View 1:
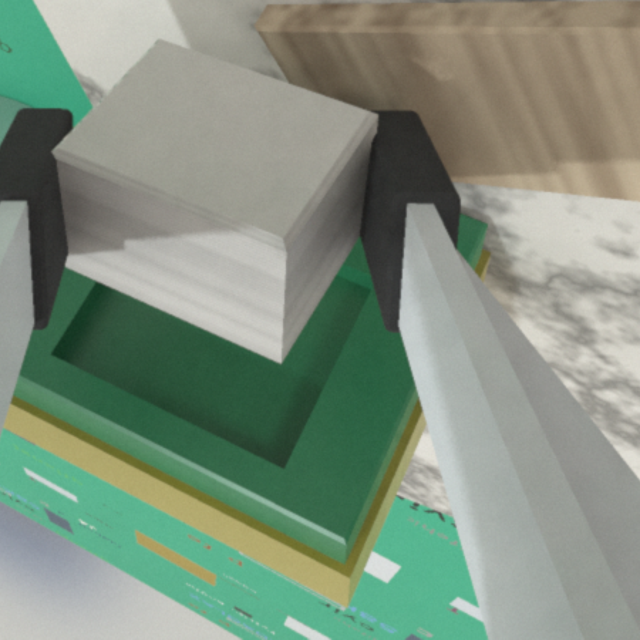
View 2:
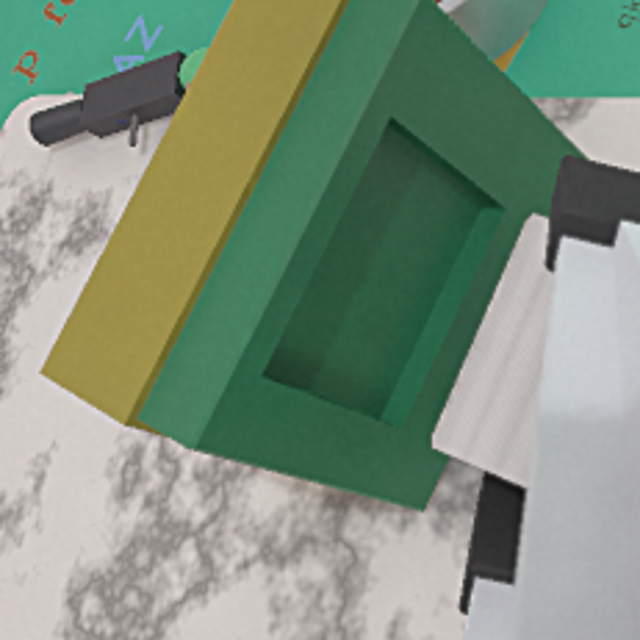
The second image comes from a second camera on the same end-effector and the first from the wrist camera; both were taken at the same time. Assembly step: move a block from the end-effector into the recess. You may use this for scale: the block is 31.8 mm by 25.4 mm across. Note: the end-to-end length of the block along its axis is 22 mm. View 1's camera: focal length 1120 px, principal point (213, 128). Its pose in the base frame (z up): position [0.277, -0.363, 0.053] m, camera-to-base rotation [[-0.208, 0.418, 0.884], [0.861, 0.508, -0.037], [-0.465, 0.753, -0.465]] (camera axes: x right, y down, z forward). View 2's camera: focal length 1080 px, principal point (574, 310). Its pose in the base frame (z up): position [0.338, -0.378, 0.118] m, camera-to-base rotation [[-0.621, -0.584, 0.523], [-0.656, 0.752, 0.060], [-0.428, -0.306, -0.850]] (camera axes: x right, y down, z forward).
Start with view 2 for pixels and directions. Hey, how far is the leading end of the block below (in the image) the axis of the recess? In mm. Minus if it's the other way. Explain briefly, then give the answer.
Leading end at (506, 347), recess at (396, 284)
Gap along the axis ≈ 21.9 mm
Pushed straight in, it lands at (391, 298)
Its miss has a component of 15.5 px down in the image
Scale that way ≈ 6.85 px/mm
Offset = 15.5 / 6.85 = 2.3 mm
Answer: 2.3
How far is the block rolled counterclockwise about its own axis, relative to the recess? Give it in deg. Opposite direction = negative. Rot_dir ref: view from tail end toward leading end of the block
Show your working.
Across its leading end, its midline runs from (462, 450) to (549, 248)
Matched to the recess, that would run from (463, 450) to (548, 247)
So it's rolled about 1° clockwise
Answer: -1
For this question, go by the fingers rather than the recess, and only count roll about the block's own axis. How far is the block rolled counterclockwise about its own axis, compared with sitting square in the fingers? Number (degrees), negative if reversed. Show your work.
Across its leading end, its midline runs from (462, 450) to (549, 248)
Square in the fingers, that would run from (484, 444) to (530, 244)
So it's rolled about 29° clockwise
Answer: -29
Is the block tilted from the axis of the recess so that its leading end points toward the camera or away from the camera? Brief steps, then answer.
If it were straight, the block would be seen about 56° from end-on
It's seen about 70° from end-on
Its tail end leans 70 - 56 = 14° away from the camera, so its leading end points toward the camera
Answer: toward
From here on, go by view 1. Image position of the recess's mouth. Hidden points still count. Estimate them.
(215, 316)
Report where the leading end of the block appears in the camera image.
(217, 251)
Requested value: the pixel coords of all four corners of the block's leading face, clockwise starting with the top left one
(167, 159), (355, 233), (277, 359), (76, 269)
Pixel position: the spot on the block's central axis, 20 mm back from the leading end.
(216, 143)
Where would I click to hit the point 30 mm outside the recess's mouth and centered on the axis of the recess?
(196, 217)
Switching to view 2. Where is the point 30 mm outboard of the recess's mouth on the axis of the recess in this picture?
(559, 351)
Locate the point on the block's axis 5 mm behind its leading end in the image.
(539, 360)
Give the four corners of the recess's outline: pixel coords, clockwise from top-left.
(391, 116), (506, 208), (401, 429), (261, 376)
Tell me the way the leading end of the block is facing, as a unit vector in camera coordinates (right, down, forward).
[-0.89, -0.33, 0.30]
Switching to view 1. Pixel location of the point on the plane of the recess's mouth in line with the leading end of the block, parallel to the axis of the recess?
(229, 319)
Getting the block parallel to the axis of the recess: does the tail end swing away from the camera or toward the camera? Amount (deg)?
toward, 12°
